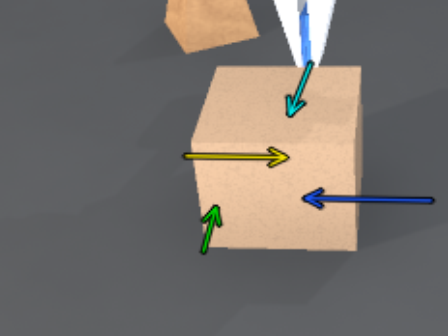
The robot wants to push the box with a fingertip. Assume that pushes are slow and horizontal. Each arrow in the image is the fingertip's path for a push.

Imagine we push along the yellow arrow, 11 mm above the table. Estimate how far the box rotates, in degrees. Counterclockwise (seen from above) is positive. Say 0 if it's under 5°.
-33
